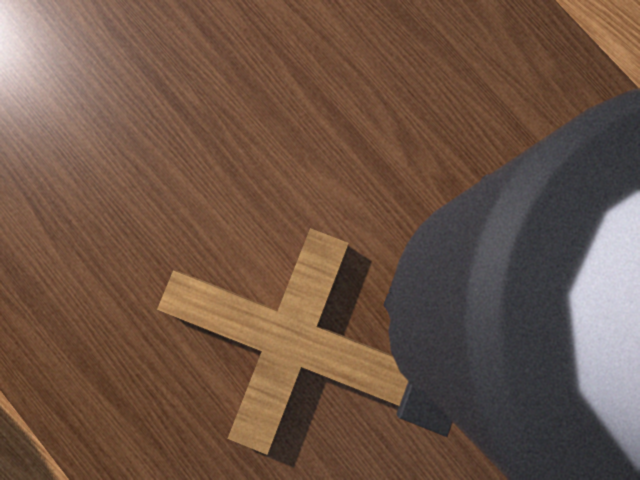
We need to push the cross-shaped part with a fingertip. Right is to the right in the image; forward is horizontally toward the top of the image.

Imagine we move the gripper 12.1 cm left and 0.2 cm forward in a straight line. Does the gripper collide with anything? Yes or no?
Yes
